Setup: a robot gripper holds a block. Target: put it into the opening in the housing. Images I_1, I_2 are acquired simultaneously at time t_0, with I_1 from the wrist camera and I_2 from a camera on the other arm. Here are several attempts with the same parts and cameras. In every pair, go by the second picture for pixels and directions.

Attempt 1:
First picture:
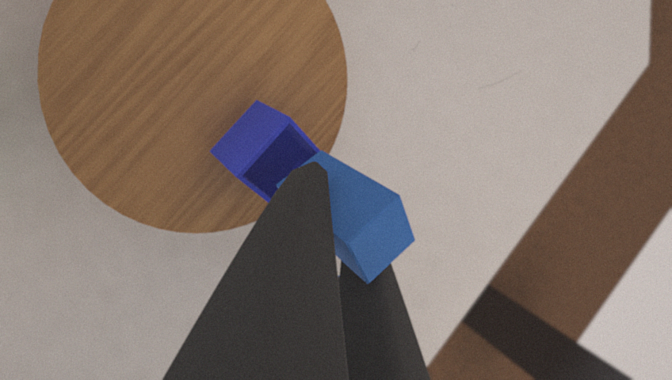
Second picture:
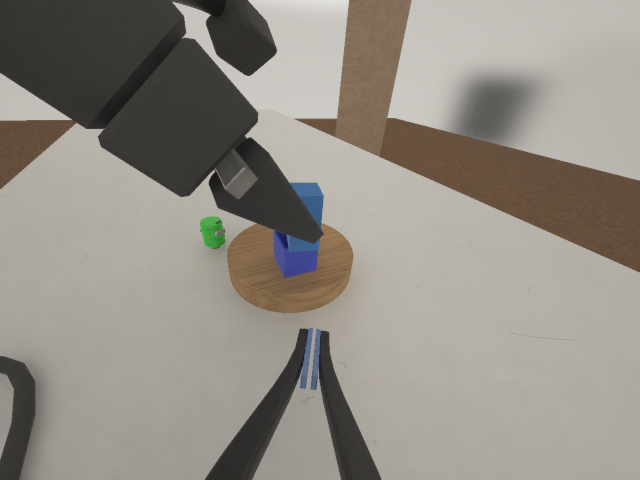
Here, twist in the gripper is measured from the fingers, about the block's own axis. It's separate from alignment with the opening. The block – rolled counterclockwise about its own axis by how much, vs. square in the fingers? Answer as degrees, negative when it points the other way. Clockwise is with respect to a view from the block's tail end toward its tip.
-16

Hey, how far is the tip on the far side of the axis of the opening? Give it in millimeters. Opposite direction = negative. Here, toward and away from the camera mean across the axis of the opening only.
-9

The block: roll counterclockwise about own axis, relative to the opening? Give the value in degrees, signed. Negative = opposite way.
-14
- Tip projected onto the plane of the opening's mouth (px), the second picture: (302, 244)
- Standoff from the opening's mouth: 2 mm

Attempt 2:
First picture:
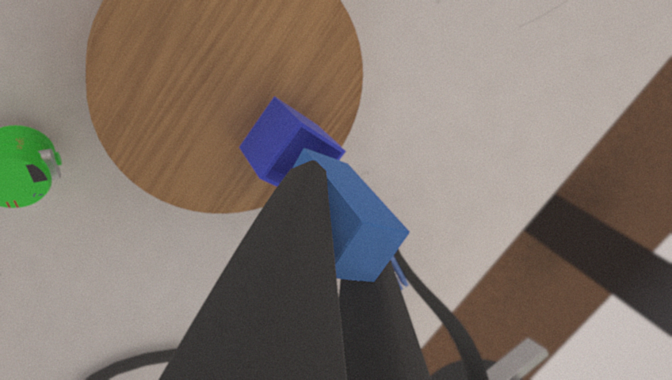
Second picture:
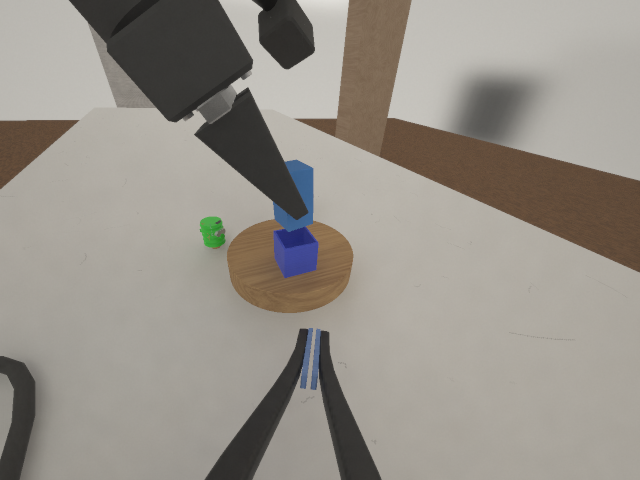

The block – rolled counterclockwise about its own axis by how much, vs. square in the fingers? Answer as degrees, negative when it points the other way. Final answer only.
+21

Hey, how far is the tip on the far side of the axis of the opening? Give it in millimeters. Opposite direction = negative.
+2

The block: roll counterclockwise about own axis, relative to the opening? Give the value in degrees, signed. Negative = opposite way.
+10
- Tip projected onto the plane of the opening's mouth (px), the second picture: (293, 235)
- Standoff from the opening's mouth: 11 mm

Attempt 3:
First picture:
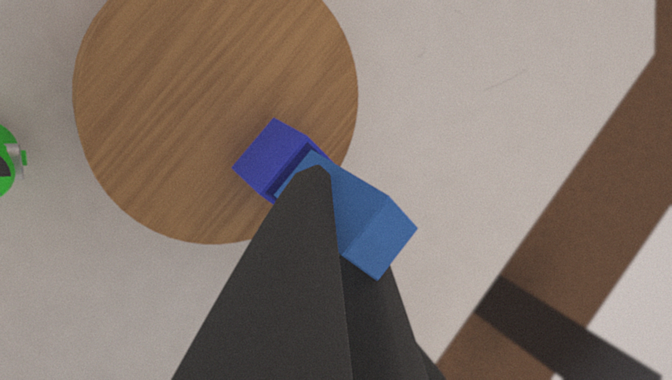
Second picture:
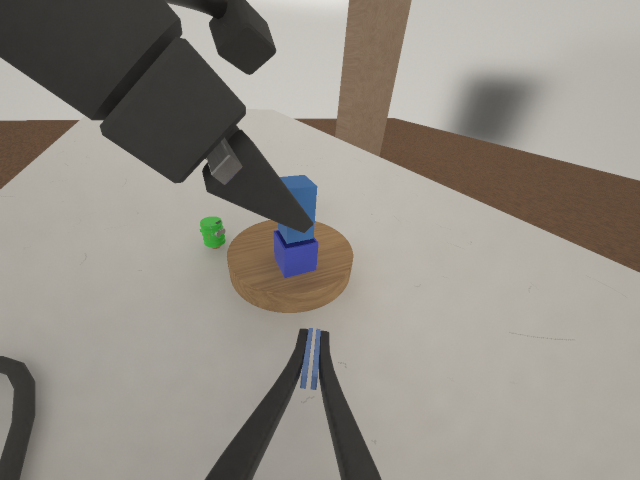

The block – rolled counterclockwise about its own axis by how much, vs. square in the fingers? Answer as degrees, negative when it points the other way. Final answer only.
0

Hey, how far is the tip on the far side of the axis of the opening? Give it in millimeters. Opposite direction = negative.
0

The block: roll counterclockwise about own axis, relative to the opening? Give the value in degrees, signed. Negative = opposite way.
0
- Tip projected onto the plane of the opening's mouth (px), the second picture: (295, 236)
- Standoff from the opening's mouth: 2 mm
